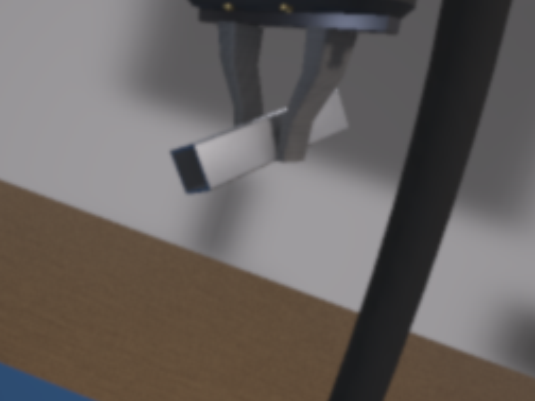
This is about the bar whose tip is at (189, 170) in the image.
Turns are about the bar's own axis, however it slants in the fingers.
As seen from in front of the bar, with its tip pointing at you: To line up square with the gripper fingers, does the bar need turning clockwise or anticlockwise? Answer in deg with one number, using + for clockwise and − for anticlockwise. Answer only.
21
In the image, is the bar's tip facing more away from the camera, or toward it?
Toward
